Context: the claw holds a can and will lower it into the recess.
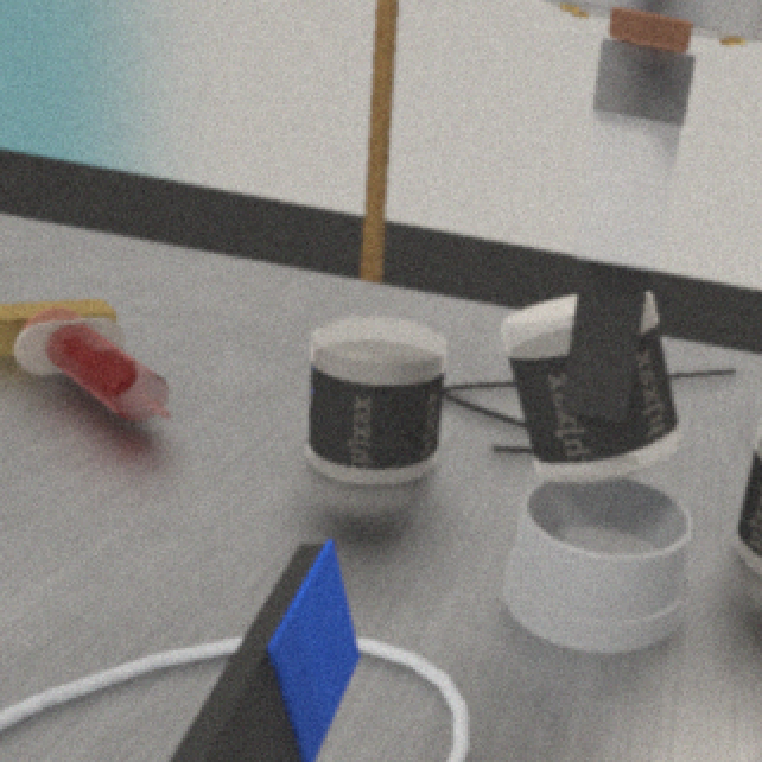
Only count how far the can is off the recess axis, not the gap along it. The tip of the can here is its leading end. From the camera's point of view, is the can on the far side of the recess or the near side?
The far side

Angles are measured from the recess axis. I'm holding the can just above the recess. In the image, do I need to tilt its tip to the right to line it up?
No

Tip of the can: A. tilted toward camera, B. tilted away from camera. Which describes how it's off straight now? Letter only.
A

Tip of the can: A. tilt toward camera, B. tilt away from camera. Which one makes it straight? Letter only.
B

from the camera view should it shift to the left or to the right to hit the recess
to the right

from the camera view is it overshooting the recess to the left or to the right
to the left
